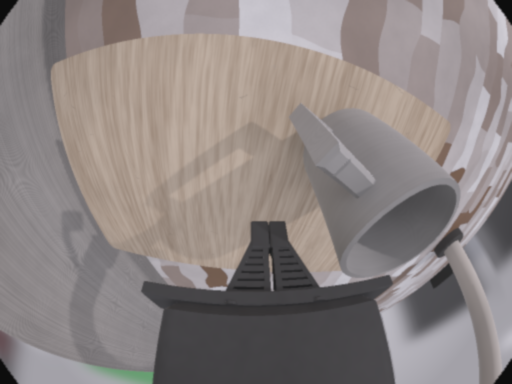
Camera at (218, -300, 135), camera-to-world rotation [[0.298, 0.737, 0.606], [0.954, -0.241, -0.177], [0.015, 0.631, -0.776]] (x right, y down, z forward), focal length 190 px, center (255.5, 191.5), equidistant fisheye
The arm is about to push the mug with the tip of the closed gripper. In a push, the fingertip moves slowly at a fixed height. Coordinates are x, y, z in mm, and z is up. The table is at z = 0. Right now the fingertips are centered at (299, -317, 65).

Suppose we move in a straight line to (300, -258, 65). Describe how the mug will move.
It slides along with almost no turn.
